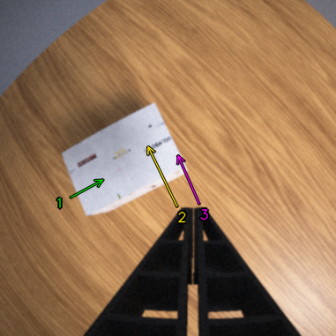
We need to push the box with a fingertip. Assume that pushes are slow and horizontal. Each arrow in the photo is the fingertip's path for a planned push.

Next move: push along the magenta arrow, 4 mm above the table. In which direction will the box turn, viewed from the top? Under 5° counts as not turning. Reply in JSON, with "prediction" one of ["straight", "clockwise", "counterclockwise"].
{"prediction": "counterclockwise"}
